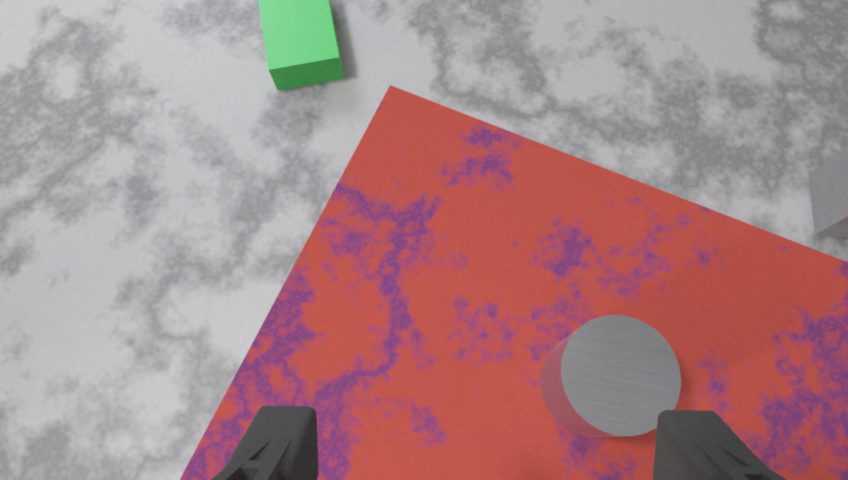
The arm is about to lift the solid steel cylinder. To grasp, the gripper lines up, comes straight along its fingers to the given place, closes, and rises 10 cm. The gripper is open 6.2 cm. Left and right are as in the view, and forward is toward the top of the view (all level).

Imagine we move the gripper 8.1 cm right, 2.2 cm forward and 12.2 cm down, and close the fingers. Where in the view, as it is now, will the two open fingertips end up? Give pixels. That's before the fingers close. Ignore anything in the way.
(585, 381) and (747, 382)

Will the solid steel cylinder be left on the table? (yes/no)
yes

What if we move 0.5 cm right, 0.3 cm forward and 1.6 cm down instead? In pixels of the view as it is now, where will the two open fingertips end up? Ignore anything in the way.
(353, 429) and (649, 432)

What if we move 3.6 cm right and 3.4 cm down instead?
(496, 442) and (758, 445)

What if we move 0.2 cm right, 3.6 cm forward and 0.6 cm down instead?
(340, 262) and (632, 264)

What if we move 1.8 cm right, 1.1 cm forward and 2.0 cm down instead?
(418, 391) and (699, 394)

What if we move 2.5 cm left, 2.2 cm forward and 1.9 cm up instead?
(155, 307) and (528, 310)

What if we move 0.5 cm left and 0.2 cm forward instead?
(290, 430) and (624, 434)

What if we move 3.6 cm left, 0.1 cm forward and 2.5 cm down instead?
(180, 438) and (454, 441)
